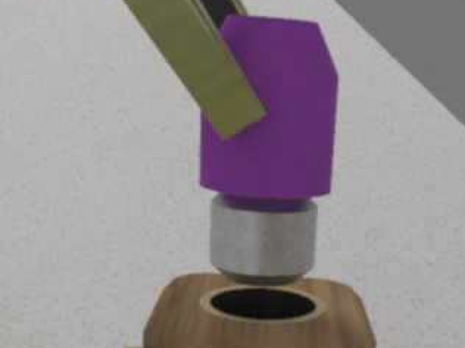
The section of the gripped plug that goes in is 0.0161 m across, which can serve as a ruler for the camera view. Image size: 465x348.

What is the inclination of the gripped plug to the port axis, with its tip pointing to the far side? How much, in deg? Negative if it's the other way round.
-1
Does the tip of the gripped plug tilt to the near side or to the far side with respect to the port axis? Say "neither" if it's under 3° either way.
neither
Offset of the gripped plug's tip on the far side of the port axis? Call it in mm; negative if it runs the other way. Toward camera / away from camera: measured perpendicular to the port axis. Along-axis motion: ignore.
-1
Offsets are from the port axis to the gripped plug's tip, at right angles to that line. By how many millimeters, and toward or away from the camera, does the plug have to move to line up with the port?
1 mm away from the camera.
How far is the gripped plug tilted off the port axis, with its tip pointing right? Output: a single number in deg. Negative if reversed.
0
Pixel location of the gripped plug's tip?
[261, 277]
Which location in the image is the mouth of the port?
[263, 303]
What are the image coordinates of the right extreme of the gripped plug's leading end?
[297, 278]
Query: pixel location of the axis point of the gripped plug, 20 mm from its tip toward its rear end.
[267, 146]
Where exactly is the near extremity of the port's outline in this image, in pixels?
[262, 320]
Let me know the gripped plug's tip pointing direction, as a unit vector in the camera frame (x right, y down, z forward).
[-0.07, 0.95, 0.30]
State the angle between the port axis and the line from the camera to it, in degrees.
72
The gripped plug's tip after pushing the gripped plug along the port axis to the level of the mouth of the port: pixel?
[260, 305]
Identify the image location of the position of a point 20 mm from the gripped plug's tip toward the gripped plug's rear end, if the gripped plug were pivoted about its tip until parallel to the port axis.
[267, 146]
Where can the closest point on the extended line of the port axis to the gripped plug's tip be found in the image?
[264, 274]
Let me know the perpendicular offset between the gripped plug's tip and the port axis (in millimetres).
1
